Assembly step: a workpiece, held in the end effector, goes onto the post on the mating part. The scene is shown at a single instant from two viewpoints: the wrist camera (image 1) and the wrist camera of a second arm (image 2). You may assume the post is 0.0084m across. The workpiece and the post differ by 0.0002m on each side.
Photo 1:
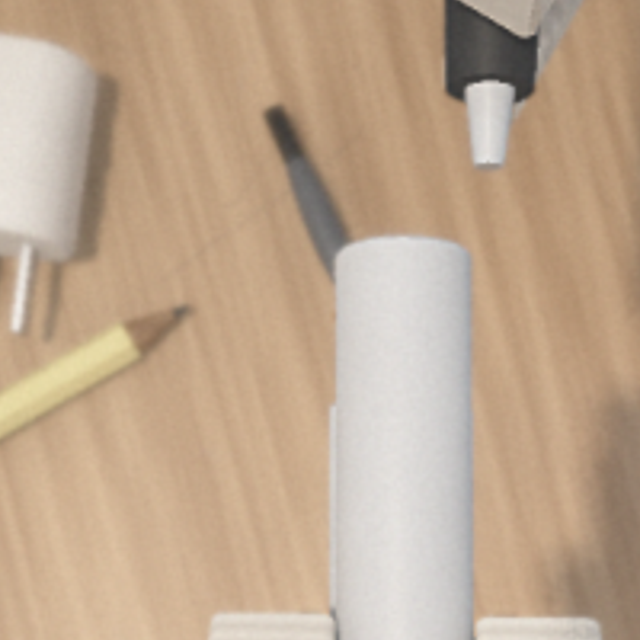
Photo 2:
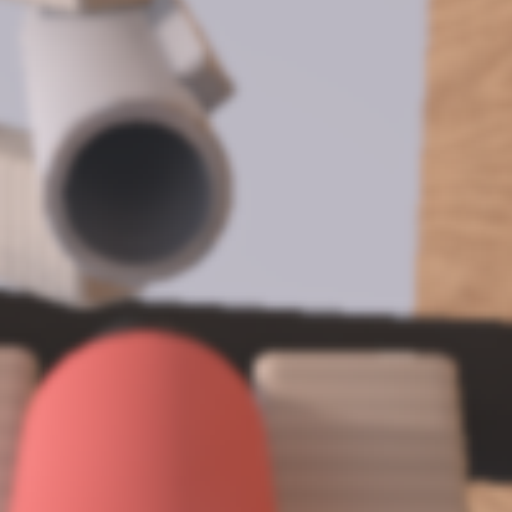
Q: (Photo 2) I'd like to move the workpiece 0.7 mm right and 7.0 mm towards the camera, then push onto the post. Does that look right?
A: Not yet. That move goes the wrong way. Tilt the workpiece's rear end 4° right, pivoting on its leading end. Shift the workpiece 0.7 mm right and 7.0 mm away from the camera. Then guide it straight on.
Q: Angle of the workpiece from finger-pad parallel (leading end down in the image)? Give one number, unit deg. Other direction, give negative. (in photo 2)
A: -1
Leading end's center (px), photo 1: (403, 255)
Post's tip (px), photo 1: (488, 166)
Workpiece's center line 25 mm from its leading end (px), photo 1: (404, 556)
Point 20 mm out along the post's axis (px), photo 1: (483, 409)
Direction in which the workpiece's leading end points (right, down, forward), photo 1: [0.00, -1.00, 0.01]
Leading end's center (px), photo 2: (137, 193)
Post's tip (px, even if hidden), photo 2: (146, 347)
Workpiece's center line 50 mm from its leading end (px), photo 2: (94, 49)
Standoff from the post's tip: 7.6 mm
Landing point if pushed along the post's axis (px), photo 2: (136, 227)
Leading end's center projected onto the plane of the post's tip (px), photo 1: (405, 162)
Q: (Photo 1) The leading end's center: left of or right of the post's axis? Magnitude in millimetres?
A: Left, 7.0 mm
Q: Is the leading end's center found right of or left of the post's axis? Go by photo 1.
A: Left
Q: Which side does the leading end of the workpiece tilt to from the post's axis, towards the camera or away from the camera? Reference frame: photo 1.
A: Away
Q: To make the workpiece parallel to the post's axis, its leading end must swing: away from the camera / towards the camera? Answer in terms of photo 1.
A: Towards
